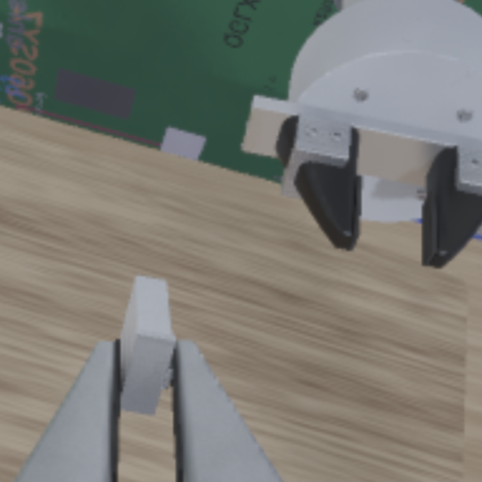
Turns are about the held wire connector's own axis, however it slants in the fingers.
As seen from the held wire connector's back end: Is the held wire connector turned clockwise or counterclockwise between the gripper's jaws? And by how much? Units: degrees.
clockwise, 13.6 degrees

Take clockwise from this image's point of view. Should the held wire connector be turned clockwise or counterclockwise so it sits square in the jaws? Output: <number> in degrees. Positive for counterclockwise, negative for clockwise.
+13.6

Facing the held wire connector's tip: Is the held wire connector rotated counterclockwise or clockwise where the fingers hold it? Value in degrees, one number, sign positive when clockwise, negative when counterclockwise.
-13.6

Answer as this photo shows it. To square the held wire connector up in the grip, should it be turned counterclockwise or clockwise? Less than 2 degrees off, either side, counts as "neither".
counterclockwise
